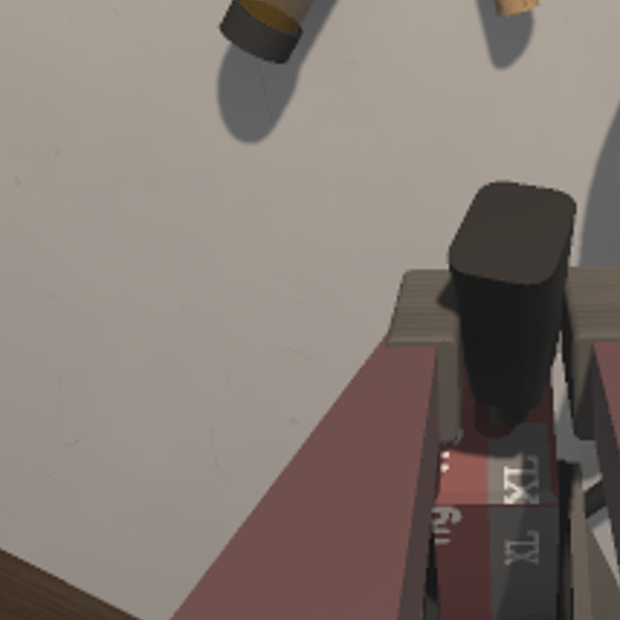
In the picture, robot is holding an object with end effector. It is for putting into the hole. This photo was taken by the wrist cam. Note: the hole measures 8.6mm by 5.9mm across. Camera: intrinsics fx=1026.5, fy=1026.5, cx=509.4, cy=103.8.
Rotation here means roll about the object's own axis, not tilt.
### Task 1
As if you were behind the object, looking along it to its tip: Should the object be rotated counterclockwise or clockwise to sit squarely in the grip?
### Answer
Counterclockwise
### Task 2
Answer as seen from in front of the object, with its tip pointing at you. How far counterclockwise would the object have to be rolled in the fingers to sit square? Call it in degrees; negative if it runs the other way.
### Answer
-17
